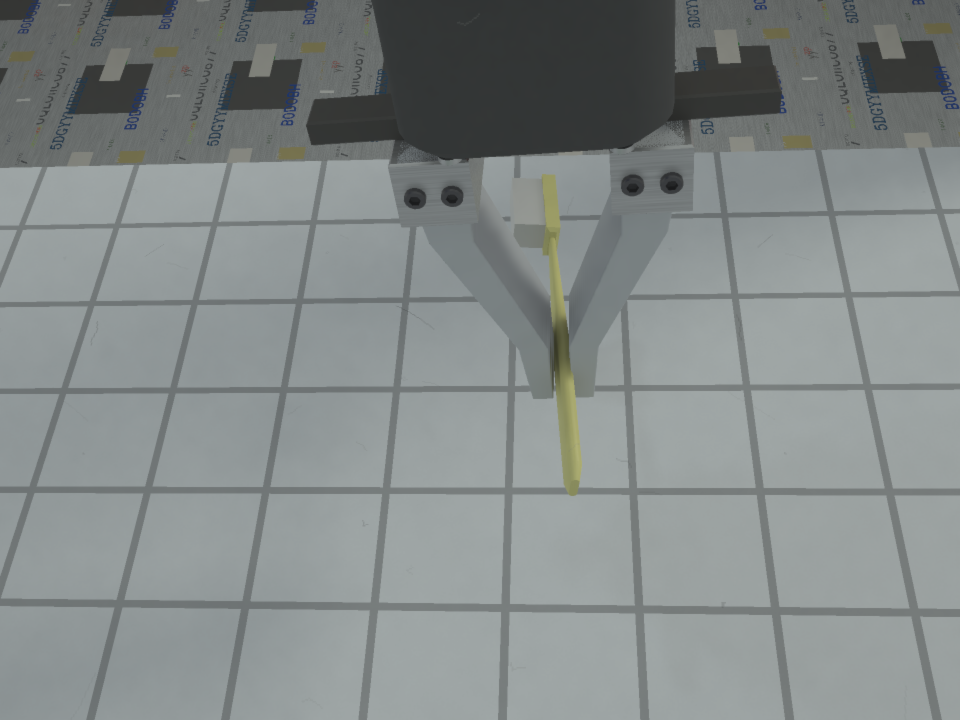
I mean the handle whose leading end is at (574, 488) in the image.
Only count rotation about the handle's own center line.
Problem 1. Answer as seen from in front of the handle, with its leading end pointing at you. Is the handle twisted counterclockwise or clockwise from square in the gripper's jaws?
Clockwise
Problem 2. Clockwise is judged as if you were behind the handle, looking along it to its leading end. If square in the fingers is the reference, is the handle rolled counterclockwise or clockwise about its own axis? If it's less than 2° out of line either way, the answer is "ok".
Counterclockwise
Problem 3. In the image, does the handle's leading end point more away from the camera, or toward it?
Toward
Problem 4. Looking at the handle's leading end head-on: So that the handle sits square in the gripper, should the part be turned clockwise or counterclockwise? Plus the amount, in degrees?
Counterclockwise, 10.6°
